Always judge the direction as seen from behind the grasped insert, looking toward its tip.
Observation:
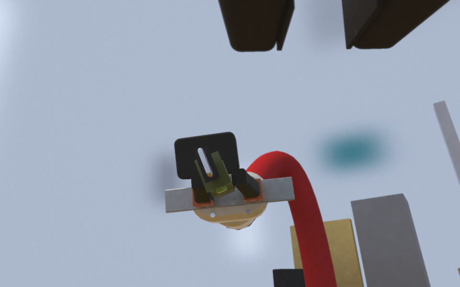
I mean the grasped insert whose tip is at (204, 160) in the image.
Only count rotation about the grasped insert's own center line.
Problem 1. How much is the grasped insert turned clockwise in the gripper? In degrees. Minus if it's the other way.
17

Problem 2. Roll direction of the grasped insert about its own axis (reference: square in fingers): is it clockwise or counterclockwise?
clockwise
